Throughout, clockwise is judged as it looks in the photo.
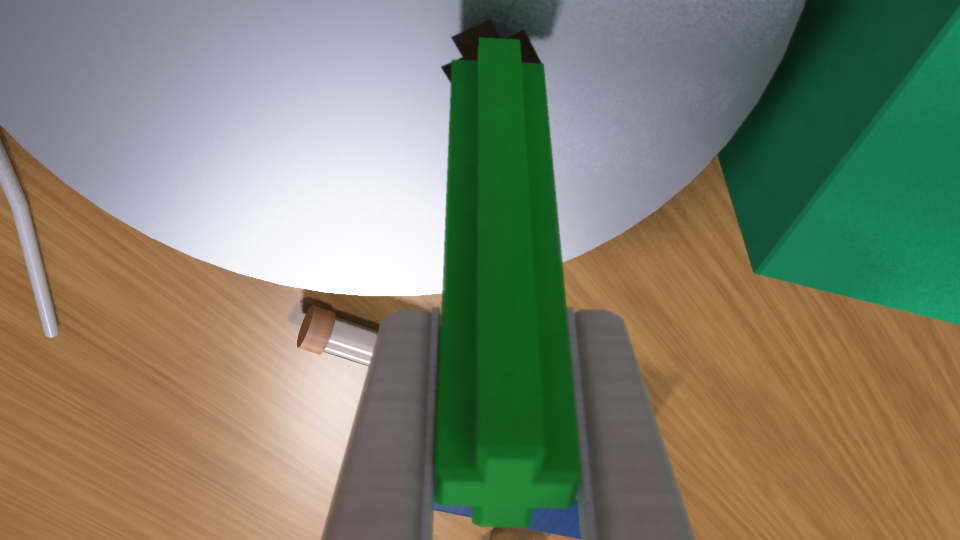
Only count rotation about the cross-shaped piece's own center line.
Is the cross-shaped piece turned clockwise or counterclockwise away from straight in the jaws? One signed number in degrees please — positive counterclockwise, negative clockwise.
-3
